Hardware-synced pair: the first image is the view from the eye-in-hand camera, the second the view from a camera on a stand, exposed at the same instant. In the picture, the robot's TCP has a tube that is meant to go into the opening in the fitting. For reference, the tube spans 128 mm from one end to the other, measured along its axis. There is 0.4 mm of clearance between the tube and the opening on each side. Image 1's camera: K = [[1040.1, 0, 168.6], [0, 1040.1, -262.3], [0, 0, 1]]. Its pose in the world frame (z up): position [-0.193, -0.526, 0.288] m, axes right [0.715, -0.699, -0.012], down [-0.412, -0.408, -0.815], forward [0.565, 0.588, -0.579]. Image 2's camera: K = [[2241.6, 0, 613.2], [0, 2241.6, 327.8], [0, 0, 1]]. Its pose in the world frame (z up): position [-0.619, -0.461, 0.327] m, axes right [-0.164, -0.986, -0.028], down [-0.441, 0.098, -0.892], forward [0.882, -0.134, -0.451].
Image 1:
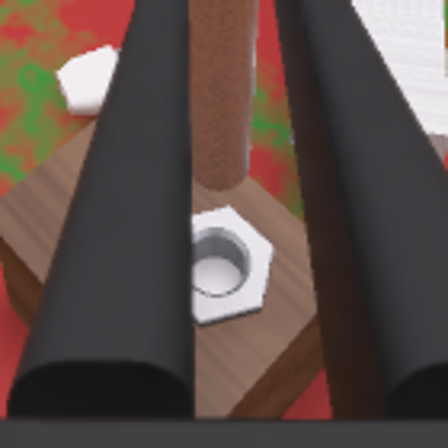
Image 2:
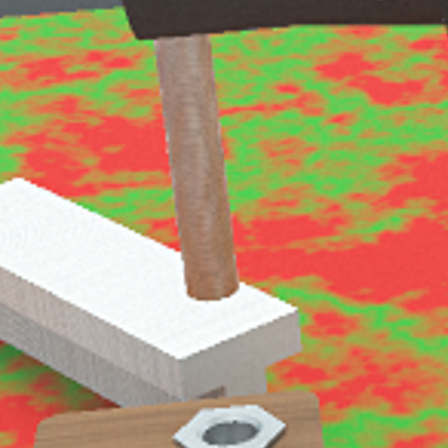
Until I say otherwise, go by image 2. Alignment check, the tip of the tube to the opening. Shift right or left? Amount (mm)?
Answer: 0.0 mm
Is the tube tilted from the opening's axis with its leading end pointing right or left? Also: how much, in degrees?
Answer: 0 degrees
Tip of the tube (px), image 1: (218, 162)
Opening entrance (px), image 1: (215, 261)
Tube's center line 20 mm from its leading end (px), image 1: (220, 105)
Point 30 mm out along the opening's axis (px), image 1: (217, 190)
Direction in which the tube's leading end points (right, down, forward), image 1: [0.01, 0.82, 0.58]
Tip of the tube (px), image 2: (212, 289)
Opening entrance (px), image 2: (229, 429)
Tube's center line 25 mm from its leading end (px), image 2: (201, 199)
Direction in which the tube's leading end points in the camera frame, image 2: [0.03, 0.89, 0.45]
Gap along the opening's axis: 40.7 mm
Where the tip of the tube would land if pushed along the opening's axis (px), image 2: (229, 429)
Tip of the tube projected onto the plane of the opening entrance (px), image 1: (215, 260)
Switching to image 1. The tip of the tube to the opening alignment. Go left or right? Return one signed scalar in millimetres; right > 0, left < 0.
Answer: 0.0
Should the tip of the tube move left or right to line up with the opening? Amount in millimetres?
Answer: 0.0 mm
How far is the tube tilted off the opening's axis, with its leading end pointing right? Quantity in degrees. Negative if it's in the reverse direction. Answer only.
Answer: 0
